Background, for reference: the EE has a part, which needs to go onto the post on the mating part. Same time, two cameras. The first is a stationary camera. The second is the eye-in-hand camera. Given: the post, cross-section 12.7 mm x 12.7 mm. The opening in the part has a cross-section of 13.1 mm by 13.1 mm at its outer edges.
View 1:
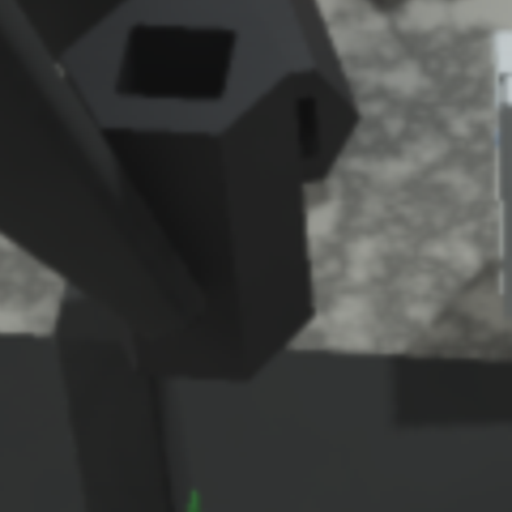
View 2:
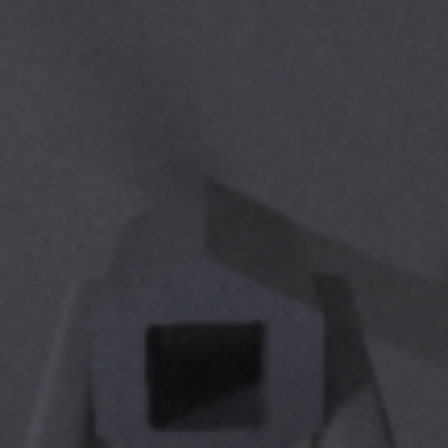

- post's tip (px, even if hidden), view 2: (208, 346)
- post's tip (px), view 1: (108, 305)
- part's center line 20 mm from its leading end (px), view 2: (208, 310)
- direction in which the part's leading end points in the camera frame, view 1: [-0.02, 0.63, 0.77]
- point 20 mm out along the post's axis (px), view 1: (90, 192)

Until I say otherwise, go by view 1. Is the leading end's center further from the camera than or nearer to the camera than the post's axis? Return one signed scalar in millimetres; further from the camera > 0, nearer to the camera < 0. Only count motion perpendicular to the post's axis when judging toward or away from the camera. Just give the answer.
-3.7
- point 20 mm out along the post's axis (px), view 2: (207, 400)
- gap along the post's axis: 0.2 mm
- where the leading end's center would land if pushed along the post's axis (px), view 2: (208, 266)
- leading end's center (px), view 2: (208, 266)
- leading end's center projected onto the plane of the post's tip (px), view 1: (207, 313)
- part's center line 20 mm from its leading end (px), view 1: (193, 199)

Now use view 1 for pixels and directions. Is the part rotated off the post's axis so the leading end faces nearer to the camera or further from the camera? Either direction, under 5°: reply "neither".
neither
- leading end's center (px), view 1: (207, 312)
